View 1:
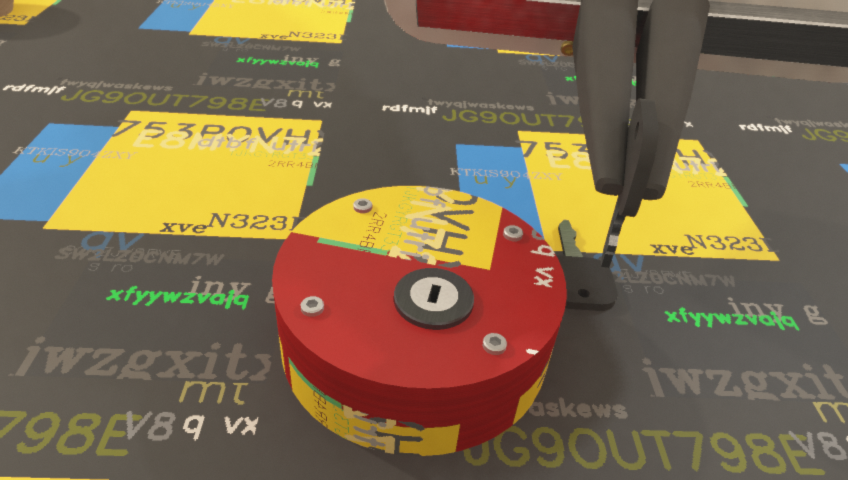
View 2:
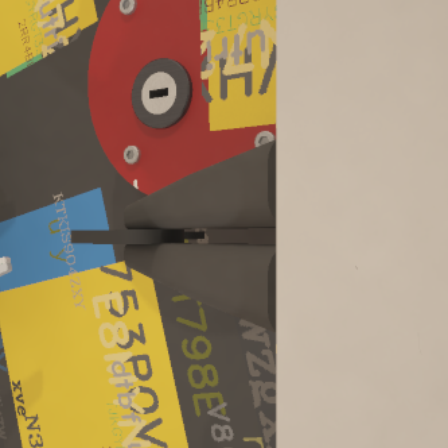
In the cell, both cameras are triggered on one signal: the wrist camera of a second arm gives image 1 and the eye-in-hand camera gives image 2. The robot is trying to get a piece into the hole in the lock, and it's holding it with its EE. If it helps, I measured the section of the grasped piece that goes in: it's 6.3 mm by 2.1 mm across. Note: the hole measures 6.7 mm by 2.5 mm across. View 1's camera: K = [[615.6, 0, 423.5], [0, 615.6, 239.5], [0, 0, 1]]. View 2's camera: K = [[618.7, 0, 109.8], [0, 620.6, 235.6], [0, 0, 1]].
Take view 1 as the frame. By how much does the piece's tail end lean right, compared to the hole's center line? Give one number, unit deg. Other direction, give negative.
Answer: -2
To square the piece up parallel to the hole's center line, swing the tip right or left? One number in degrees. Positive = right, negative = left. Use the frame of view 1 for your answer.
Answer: -2
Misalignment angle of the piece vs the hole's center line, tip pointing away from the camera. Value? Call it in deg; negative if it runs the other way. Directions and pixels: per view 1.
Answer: 1
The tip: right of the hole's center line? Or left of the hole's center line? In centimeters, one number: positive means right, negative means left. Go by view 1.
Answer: 4.09
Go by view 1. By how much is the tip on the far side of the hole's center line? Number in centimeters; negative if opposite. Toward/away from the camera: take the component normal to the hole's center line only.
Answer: 1.86
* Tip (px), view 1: (605, 264)
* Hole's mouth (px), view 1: (434, 293)
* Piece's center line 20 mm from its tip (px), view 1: (622, 203)
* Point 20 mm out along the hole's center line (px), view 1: (440, 233)
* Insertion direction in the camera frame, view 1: [-0.06, 0.77, 0.64]
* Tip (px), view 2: (199, 234)
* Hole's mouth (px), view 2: (158, 93)
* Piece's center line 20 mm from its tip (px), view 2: (158, 235)
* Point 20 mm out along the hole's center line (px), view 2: (118, 83)
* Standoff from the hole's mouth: 0.64 cm
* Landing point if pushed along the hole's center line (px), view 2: (210, 233)
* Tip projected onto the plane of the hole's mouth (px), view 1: (599, 282)
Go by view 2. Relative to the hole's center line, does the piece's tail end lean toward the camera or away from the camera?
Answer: Away
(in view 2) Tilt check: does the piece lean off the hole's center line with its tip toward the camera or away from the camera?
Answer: Toward
